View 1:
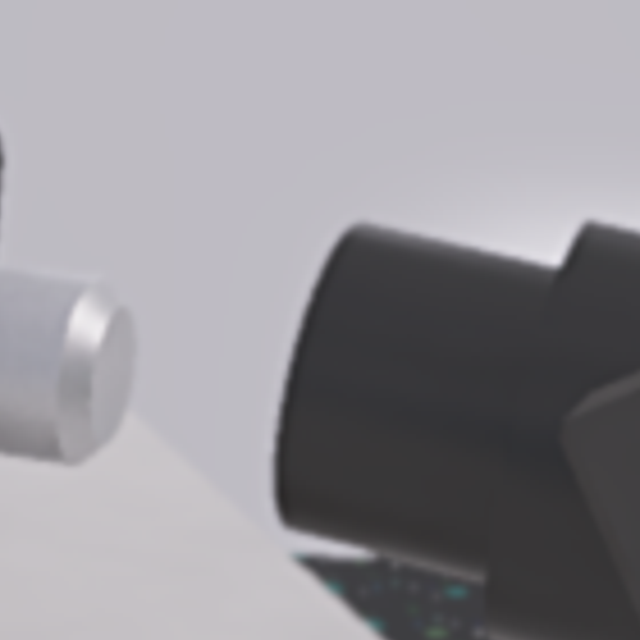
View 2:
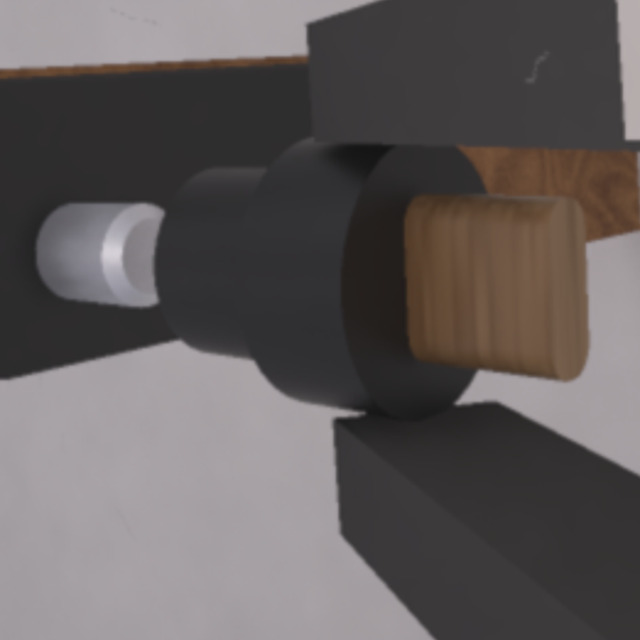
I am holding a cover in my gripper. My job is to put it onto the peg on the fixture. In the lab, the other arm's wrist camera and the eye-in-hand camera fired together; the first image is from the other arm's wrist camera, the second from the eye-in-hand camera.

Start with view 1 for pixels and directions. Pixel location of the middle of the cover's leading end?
(324, 374)
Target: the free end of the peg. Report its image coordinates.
(113, 375)
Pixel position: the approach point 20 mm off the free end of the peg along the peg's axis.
(359, 411)
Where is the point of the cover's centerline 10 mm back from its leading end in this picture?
(448, 405)
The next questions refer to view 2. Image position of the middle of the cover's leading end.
(217, 260)
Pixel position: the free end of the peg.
(152, 255)
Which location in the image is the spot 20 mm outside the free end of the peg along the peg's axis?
(247, 262)
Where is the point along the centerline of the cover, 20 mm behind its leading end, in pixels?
(339, 270)
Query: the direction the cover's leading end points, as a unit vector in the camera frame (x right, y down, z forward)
[-0.71, 0.00, 0.71]
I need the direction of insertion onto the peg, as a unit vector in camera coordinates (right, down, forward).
[-0.64, 0.03, 0.77]
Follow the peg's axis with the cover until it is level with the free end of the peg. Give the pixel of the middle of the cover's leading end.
(139, 255)
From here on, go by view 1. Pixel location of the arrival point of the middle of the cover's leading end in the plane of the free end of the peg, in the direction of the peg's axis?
(118, 345)
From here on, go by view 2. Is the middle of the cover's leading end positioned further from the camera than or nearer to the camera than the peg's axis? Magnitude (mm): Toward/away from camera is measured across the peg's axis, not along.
nearer, 2 mm
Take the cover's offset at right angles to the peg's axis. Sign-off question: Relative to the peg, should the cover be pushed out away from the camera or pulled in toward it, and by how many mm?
Out away from the camera, 2 mm
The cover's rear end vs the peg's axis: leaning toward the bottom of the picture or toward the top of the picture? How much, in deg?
down, 1°
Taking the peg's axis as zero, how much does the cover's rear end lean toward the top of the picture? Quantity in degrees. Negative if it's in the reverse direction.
-1
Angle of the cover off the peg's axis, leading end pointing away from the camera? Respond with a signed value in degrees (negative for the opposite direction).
-6
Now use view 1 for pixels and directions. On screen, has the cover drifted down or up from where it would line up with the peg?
Up
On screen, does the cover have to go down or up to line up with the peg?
Down
